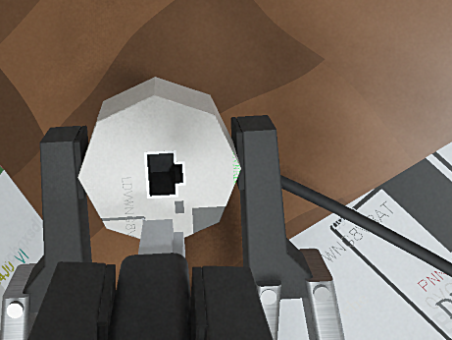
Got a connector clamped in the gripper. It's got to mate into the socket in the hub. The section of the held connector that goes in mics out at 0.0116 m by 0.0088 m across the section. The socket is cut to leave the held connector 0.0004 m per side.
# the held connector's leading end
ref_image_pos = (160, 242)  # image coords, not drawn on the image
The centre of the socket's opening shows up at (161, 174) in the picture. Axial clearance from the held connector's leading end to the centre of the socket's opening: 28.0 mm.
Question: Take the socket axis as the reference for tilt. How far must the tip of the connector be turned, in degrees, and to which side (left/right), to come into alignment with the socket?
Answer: 2 degrees, left

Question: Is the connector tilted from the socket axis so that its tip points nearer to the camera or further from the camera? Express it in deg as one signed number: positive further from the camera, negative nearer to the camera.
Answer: -1

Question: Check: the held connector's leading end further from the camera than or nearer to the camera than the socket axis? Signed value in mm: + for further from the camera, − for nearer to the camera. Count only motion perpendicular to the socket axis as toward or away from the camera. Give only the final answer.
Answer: 3.3
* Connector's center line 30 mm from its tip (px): (151, 335)
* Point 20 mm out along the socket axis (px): (160, 211)
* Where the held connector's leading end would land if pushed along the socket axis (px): (161, 185)
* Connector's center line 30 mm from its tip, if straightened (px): (158, 334)
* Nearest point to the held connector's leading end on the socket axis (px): (160, 229)
